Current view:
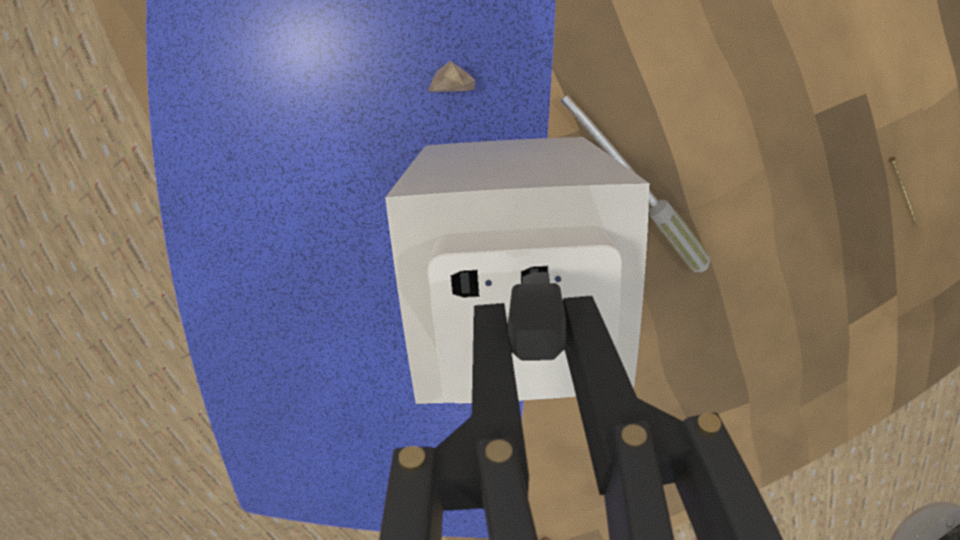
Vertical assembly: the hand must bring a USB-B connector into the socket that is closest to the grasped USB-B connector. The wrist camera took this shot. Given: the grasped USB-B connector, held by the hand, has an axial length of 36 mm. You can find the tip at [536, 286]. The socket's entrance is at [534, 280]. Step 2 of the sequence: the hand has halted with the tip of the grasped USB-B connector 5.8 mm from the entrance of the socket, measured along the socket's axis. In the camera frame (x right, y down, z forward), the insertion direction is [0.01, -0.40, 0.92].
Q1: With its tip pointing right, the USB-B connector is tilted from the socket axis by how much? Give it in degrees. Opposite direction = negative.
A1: 4
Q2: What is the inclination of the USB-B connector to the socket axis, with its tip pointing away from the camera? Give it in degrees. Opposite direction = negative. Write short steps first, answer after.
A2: Tip at [536, 286]
30 mm back along its center line: [536, 332]
If it were straight, that would be at [548, 341]
The difference has a component of 11.1 px closer to the camera
At about 3.86 px/mm, that's 11.1 / 3.86 = 2.9 mm
Its back end leans asin(2.9 / 30) = 6° that way, so its tip points farther from the camera
=> 6
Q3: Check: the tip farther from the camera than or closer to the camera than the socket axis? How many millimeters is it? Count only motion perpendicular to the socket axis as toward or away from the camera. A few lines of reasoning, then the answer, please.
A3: Tip at [536, 286], socket at [534, 280]
Gap along the axis ≈ 5.8 mm
Pushed straight in, it lands at [534, 277]
Its miss has a component of 2.5 px closer to the camera
Scale that way ≈ 3.17 px/mm
Offset = 2.5 / 3.17 = 0.8 mm
=> 0.8 mm closer
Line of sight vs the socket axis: 24°
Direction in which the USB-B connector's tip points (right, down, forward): [0.10, -0.32, 0.94]
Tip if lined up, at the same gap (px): [536, 288]
